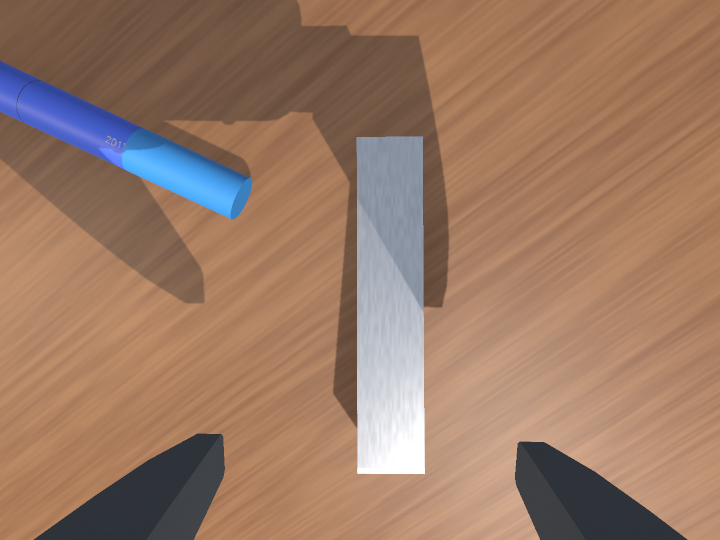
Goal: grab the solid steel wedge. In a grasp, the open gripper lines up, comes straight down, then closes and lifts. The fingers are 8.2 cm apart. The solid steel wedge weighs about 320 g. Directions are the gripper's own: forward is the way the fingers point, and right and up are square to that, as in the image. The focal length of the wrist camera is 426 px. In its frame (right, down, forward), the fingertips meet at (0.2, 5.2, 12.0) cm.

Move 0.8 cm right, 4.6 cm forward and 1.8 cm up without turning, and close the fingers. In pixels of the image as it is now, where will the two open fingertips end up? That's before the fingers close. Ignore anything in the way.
(285, 338) and (501, 342)

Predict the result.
It's held firmly, and lifts cleanly.

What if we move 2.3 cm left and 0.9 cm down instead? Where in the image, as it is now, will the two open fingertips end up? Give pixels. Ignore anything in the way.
(144, 480) and (430, 488)
